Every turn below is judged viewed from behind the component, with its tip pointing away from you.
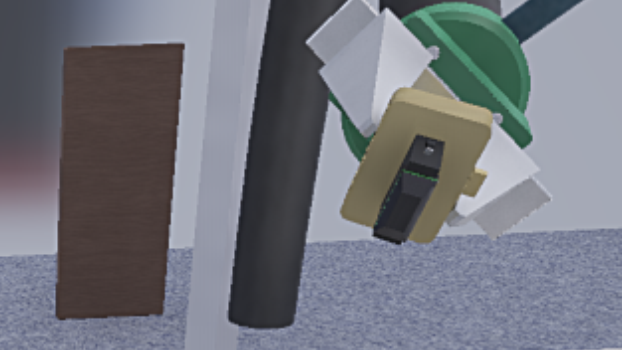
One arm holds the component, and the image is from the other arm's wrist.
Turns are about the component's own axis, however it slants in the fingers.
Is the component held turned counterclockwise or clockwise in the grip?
Clockwise
